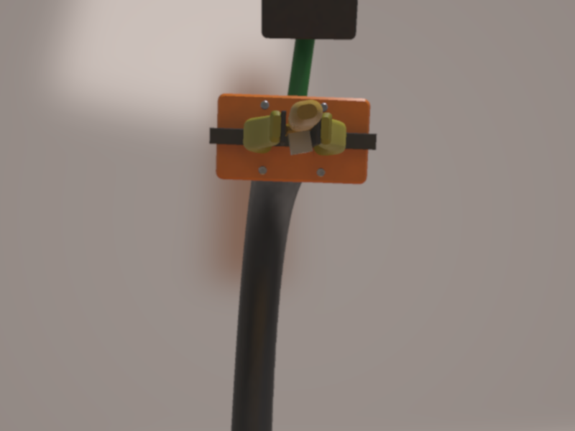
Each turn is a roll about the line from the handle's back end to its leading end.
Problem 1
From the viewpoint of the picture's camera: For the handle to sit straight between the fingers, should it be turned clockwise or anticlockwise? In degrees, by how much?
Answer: Clockwise, 12°
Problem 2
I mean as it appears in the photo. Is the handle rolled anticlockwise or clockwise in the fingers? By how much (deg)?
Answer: Anticlockwise, 12°
